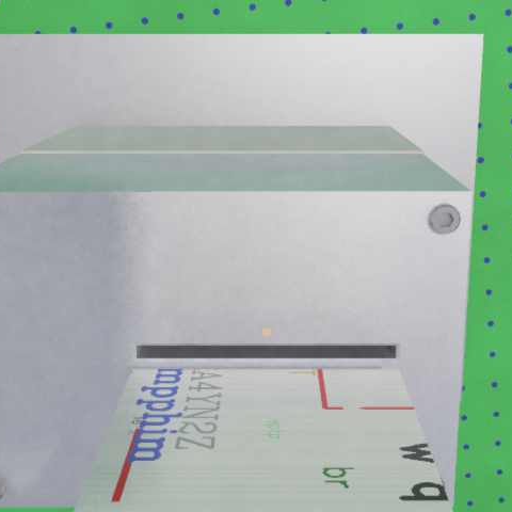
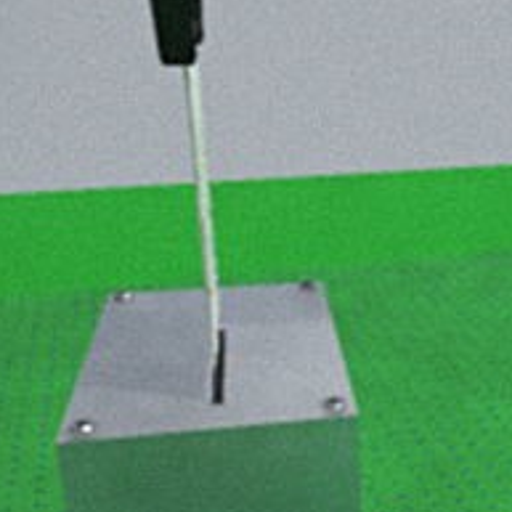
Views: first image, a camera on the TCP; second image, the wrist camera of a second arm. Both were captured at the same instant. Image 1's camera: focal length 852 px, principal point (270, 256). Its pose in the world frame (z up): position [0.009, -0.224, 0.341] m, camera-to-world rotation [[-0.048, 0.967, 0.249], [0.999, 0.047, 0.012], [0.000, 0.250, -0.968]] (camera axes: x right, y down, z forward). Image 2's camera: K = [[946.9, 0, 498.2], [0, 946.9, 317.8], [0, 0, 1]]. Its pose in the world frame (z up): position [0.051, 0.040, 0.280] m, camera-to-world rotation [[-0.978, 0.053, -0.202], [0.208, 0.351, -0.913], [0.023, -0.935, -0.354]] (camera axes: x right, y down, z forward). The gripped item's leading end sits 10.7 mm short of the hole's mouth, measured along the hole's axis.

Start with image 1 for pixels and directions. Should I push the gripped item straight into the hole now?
Yes. It's lined up and straight, so guide it straight in.
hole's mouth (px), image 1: (266, 353)
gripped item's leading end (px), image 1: (265, 370)
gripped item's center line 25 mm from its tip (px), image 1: (264, 426)
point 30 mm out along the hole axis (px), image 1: (265, 412)
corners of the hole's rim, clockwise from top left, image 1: (135, 346), (396, 346), (396, 359), (136, 359)
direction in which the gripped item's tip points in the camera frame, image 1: [0.00, -0.25, 0.97]
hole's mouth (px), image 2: (218, 362)
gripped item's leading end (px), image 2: (216, 327)
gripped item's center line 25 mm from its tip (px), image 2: (208, 242)
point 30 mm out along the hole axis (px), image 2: (209, 262)
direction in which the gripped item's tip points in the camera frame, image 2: [-0.02, 0.93, 0.36]
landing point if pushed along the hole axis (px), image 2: (219, 361)
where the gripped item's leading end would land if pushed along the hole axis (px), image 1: (265, 352)
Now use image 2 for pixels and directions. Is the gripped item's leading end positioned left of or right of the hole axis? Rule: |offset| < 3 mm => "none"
none
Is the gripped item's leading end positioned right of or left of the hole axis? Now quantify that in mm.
right, 0.3 mm
